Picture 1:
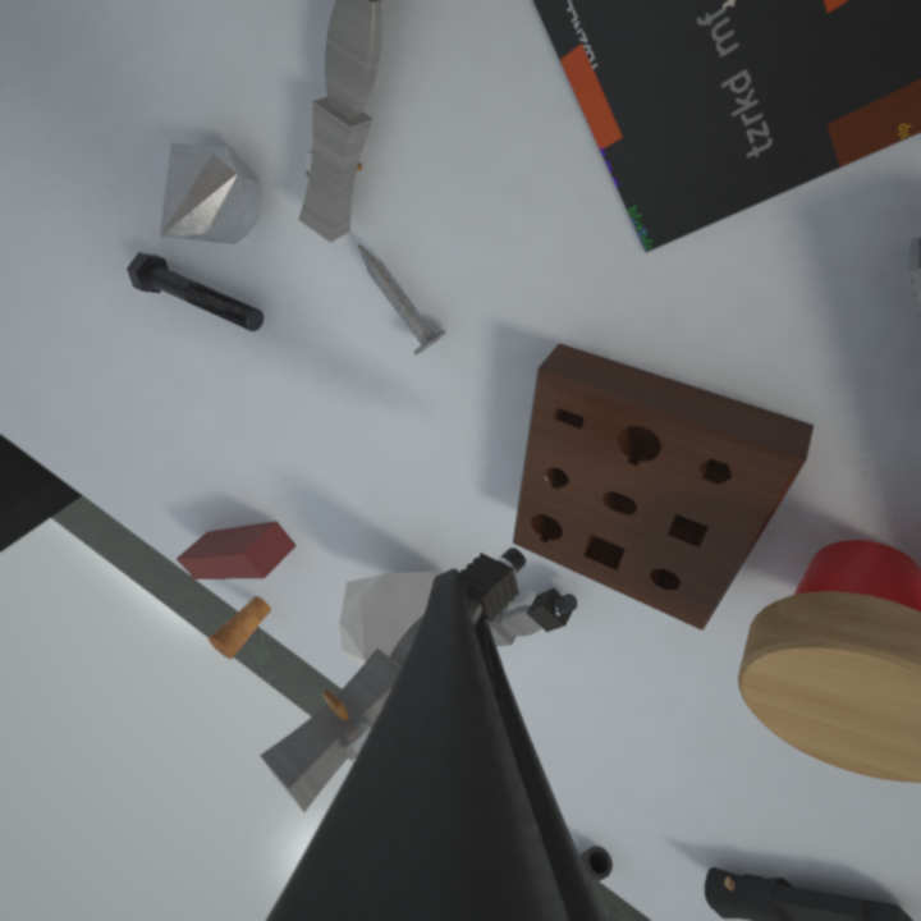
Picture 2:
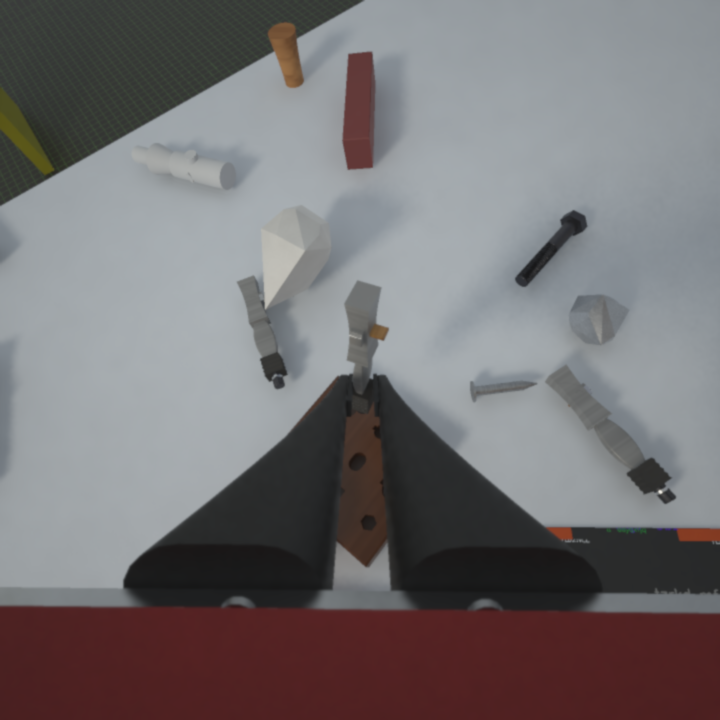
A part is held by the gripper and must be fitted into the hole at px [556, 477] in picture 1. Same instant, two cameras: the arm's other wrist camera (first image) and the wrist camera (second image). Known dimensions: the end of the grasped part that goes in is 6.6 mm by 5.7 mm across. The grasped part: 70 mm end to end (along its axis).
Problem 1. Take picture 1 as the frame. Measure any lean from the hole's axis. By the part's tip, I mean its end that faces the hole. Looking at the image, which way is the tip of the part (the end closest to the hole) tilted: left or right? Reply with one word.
right
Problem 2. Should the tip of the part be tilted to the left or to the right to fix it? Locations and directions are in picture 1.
The tip should be tilted to the left.
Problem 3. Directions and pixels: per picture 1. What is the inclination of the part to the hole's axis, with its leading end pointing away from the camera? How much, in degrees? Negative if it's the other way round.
-4.4
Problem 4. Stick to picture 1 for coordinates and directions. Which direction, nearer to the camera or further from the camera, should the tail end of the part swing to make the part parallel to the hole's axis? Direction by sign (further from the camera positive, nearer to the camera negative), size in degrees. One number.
-4.4
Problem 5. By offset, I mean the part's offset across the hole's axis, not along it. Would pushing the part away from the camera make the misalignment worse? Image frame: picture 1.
Yes
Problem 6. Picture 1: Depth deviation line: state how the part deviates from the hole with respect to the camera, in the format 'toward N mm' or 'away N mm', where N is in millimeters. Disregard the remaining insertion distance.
away 7 mm
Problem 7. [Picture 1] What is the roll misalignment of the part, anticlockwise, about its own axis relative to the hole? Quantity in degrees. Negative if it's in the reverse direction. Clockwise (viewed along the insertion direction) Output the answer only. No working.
17.9
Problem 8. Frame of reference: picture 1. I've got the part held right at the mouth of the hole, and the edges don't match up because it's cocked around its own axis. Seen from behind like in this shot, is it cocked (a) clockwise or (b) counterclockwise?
b
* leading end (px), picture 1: [517, 556]
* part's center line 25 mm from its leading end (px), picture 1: [448, 622]
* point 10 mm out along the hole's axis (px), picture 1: [541, 501]
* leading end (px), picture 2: [362, 408]
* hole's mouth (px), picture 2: [380, 431]
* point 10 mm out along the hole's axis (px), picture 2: [379, 425]
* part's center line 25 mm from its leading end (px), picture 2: [362, 376]
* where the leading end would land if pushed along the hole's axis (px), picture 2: [368, 424]
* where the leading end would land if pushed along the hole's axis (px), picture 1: [555, 496]
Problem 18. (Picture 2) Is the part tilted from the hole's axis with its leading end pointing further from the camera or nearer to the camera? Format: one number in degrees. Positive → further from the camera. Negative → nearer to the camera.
-8.0
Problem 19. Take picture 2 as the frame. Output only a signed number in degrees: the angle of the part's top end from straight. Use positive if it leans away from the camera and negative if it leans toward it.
8.0
